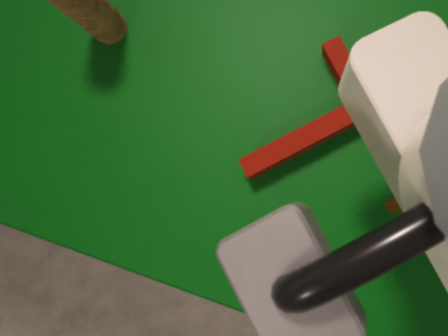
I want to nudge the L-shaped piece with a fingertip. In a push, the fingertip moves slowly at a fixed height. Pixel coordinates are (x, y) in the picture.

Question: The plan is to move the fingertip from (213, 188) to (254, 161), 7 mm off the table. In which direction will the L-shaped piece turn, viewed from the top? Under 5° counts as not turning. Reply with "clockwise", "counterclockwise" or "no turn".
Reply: no turn
